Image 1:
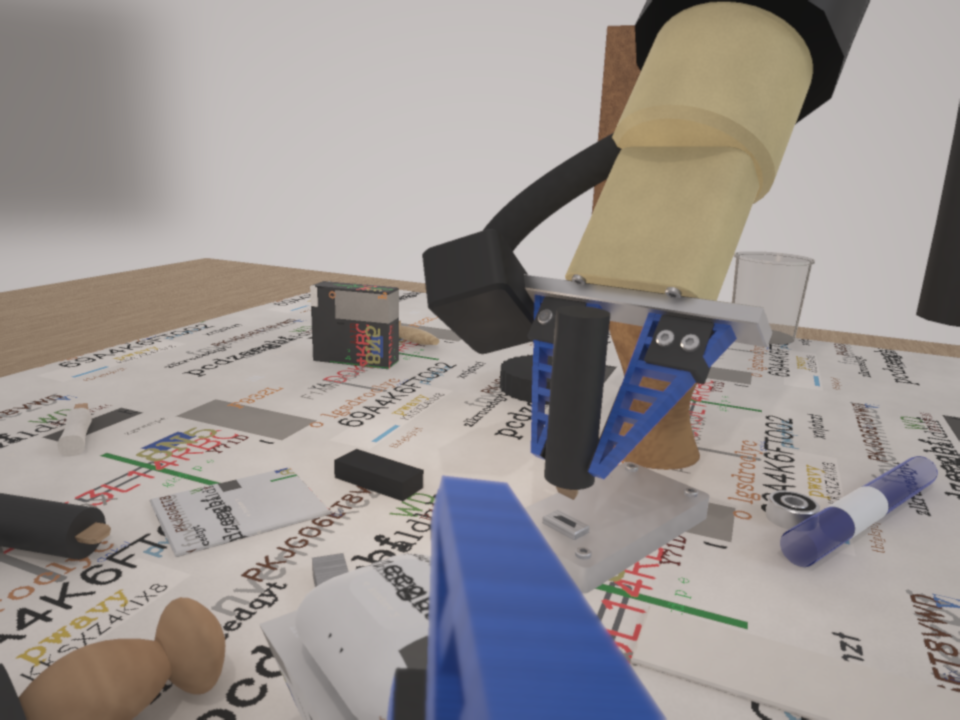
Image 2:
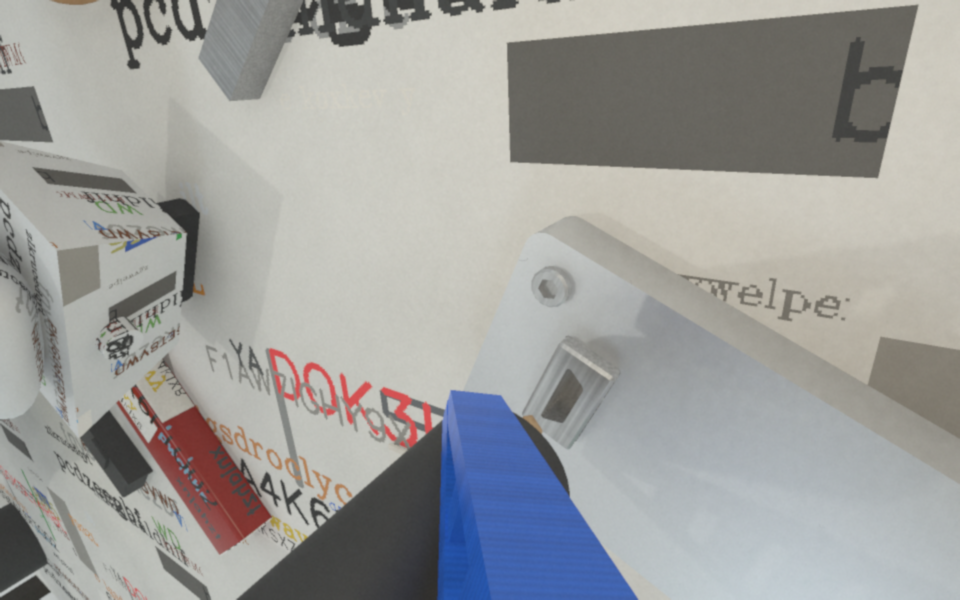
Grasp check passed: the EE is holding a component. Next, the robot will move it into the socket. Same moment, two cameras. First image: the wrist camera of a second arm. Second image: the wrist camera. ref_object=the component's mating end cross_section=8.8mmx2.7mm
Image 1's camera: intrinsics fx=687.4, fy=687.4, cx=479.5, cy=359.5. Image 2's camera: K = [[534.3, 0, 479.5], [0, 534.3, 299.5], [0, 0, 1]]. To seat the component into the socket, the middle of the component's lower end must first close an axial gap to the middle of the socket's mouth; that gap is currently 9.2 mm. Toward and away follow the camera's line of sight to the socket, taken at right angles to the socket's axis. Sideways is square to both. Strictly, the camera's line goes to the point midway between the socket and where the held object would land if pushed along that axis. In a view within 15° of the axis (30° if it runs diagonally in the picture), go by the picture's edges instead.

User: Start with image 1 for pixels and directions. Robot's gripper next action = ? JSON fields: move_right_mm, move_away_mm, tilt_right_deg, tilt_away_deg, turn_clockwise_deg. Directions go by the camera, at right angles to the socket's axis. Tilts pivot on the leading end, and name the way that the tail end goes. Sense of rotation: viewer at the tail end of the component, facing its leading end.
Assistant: {"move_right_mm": 0.1, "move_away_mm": 0.0, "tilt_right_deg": 0, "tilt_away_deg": 0, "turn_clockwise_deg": 0}
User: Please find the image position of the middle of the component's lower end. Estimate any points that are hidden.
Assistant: (567, 495)
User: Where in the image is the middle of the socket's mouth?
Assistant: (566, 520)
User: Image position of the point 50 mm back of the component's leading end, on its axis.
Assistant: (580, 345)
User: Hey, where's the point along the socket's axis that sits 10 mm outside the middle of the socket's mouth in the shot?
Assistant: (568, 493)
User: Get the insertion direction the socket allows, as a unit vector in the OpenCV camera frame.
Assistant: [-0.04, 0.96, 0.29]
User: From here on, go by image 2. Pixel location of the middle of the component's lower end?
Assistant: (527, 438)
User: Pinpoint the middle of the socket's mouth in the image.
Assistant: (563, 399)
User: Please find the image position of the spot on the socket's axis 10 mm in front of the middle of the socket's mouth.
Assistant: (525, 443)
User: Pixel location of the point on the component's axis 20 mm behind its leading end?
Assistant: (414, 568)
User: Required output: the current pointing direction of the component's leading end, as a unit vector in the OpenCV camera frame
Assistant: [0.55, -0.35, 0.76]
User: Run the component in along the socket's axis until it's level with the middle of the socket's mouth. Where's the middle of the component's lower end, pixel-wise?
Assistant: (562, 398)
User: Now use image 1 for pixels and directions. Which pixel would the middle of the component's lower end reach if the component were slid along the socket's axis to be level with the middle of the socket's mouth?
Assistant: (565, 520)
